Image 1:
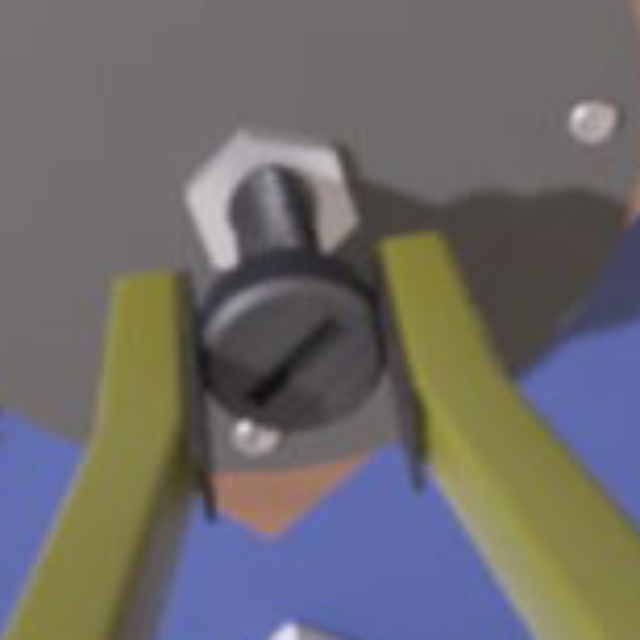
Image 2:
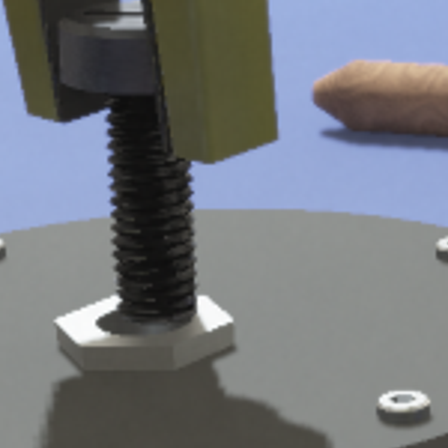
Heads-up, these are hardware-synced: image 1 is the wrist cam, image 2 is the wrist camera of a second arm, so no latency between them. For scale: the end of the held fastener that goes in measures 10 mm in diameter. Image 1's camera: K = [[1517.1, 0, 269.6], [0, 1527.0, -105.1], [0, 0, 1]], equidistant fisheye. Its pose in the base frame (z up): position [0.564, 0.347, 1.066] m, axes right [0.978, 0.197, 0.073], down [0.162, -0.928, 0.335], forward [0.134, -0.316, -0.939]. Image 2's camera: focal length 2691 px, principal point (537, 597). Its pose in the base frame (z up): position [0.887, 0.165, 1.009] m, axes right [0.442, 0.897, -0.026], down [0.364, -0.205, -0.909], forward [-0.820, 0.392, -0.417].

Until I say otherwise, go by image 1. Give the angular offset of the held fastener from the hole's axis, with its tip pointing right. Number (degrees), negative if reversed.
0
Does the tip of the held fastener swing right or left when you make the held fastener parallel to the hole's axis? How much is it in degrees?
0 deg
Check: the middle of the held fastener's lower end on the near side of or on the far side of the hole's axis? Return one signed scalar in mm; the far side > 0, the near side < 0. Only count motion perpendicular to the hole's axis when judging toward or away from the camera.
-2.0
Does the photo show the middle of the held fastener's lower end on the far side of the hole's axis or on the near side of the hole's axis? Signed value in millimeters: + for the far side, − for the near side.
-2.0
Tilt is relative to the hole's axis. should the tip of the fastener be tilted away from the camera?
no
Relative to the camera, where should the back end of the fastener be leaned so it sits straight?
Away from the camera
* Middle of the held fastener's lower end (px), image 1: (271, 198)
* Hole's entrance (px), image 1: (273, 211)
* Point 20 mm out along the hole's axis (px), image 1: (286, 305)
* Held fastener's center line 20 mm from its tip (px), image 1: (283, 285)
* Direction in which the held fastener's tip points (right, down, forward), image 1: [-0.06, -0.29, 0.95]
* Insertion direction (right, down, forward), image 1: [-0.07, -0.34, 0.94]
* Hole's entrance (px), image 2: (144, 319)
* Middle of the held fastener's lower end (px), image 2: (157, 312)
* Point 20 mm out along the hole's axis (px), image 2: (128, 153)
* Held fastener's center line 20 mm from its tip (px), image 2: (149, 145)
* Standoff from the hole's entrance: 0.4 mm
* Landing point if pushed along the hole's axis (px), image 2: (158, 315)
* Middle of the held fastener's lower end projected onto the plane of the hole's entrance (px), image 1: (271, 196)
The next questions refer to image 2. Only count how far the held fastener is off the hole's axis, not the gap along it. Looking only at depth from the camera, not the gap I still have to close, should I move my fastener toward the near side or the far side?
Toward the near side.
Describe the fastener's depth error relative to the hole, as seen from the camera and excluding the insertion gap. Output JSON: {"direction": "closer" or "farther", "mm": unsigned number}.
{"direction": "farther", "mm": 1.2}
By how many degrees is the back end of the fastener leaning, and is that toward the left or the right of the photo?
2°, toward the right.
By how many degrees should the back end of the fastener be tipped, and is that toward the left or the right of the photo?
2°, toward the left.
